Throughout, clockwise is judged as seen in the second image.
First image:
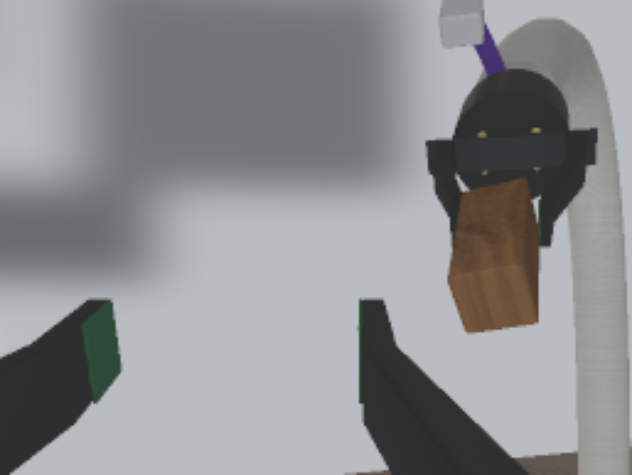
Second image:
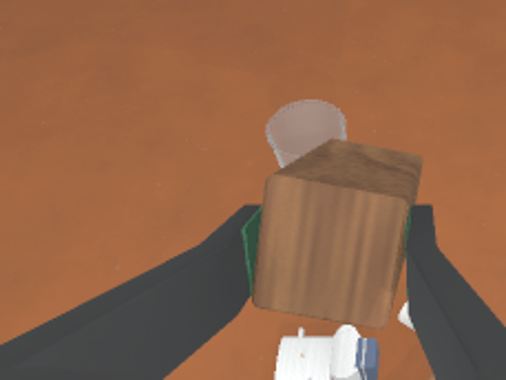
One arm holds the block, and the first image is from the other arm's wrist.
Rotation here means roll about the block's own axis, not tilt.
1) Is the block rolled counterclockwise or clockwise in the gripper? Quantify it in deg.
clockwise, 11 degrees
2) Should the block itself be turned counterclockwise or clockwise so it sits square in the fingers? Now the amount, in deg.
counterclockwise, 11 degrees
